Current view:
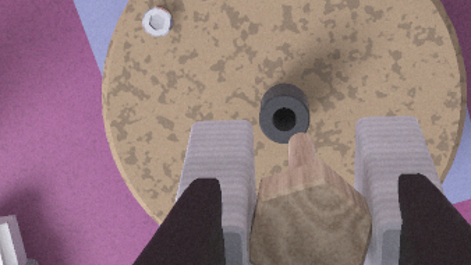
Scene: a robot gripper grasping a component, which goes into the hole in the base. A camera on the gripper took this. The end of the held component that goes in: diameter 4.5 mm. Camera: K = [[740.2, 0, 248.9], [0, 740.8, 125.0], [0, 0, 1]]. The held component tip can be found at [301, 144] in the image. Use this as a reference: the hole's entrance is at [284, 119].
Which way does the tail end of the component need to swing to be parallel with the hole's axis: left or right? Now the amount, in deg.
0°

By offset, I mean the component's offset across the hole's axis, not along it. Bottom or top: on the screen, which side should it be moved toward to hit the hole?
bottom
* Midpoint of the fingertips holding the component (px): [304, 180]
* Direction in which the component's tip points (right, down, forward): [0.04, -0.24, 0.97]
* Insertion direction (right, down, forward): [0.04, -0.24, 0.97]
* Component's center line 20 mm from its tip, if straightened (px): [304, 180]
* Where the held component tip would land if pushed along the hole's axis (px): [298, 115]
